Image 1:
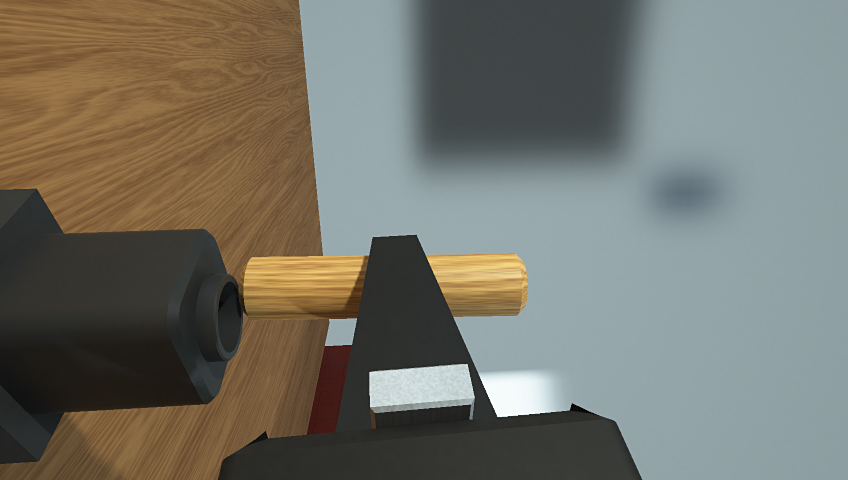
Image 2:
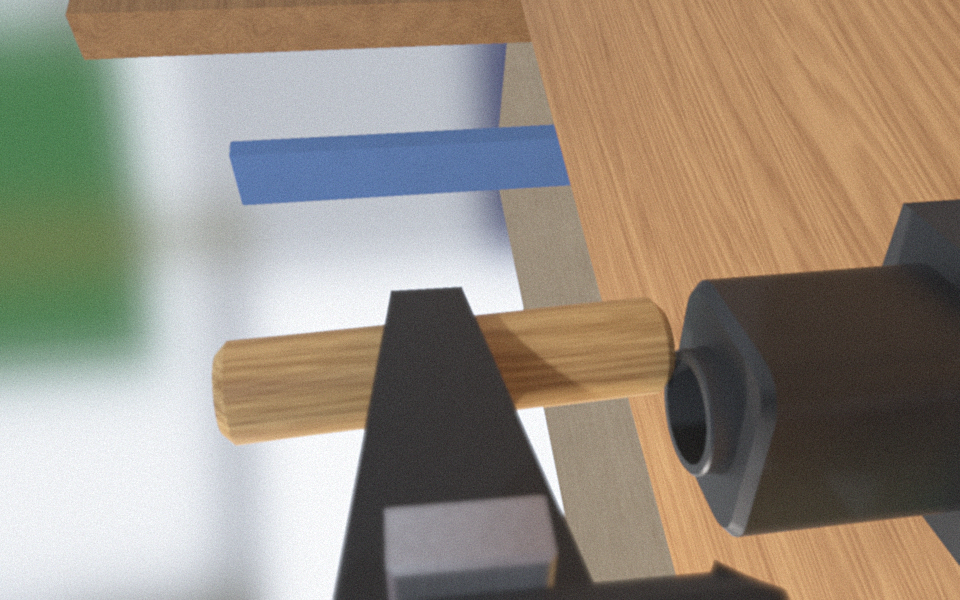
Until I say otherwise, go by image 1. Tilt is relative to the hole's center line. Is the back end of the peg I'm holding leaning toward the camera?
Yes.
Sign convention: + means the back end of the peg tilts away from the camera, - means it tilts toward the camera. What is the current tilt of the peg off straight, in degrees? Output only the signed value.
-2
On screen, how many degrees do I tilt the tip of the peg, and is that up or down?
2°, down
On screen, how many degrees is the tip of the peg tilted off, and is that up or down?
2°, up
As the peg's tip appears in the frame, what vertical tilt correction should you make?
Tip tilted down
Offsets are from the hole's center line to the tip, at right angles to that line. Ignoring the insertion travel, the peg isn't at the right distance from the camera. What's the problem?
It's too far from the camera.
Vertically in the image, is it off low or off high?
High
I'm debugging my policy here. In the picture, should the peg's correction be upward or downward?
Downward
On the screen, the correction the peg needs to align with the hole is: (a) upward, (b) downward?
(b) downward
